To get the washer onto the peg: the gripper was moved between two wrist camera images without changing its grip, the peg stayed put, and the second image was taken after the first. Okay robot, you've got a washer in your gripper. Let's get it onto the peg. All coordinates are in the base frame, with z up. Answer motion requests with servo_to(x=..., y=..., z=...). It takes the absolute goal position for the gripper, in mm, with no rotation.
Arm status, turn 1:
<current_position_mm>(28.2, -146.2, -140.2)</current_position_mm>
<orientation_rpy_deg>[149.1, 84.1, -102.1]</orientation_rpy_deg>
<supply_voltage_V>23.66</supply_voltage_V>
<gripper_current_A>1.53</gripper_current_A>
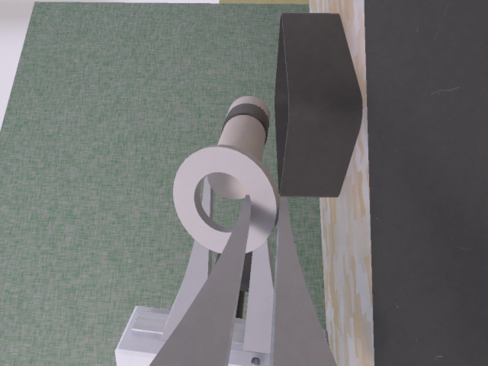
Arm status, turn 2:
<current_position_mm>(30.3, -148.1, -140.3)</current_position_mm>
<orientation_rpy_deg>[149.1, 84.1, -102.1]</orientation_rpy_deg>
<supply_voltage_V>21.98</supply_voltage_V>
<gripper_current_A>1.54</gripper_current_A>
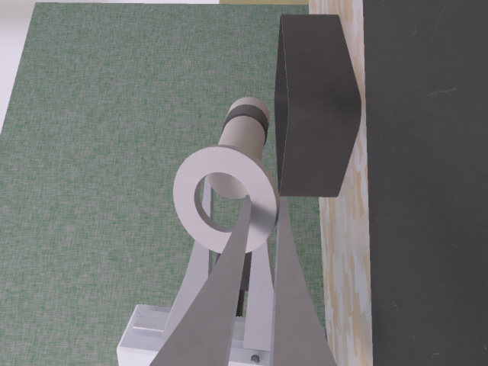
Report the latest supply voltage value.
21.98 V
